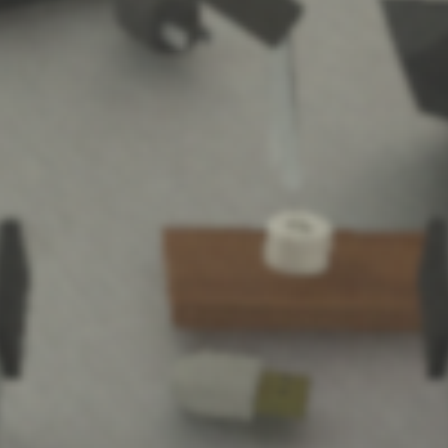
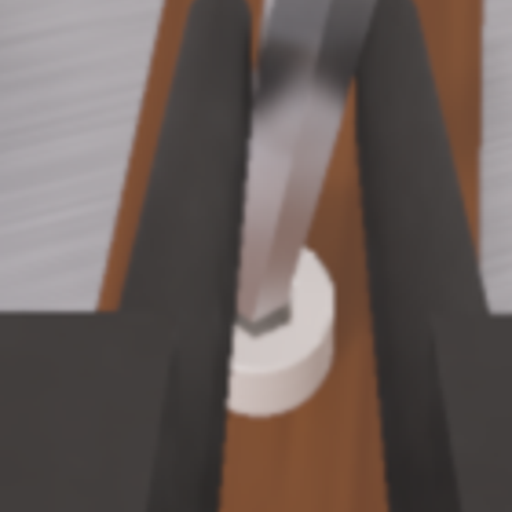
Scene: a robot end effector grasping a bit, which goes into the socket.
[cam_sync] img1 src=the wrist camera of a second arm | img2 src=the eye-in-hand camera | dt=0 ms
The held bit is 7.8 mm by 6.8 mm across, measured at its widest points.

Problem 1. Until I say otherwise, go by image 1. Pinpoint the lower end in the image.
(288, 185)
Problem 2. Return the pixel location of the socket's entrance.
(300, 224)
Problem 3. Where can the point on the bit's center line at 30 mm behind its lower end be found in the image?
(279, 83)
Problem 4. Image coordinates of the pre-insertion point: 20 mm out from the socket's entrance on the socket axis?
(308, 155)
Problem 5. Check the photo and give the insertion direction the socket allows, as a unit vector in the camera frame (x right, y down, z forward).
[-0.08, 0.88, 0.46]
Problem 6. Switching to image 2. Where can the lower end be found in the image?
(253, 283)
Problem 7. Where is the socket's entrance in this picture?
(259, 298)
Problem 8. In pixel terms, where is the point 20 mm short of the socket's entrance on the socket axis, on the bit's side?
(255, 199)
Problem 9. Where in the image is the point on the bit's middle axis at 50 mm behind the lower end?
(302, 71)
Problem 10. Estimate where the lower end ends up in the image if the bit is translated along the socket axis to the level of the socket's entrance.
(255, 338)
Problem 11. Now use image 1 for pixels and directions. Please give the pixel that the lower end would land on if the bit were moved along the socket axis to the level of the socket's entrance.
(283, 224)
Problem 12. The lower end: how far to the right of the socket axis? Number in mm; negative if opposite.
-4.4
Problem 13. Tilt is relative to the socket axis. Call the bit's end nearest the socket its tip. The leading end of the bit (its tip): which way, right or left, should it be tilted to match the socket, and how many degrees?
Left, 8.8°
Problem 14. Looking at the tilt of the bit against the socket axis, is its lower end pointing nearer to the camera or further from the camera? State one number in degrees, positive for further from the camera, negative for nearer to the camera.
8.9
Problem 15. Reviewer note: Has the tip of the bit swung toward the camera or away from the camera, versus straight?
The tip has swung 8.9° away from the camera.
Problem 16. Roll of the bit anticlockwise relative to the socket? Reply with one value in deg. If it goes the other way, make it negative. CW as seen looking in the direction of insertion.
5.9
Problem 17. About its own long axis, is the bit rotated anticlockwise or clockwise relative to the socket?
Anticlockwise
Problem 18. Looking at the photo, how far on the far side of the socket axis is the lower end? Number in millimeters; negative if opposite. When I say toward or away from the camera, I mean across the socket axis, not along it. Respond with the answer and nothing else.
-1.1
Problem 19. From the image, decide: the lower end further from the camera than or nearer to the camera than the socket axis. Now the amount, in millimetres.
Nearer, 1.1 mm
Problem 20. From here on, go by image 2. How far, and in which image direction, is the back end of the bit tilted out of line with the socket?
5.0° to the right
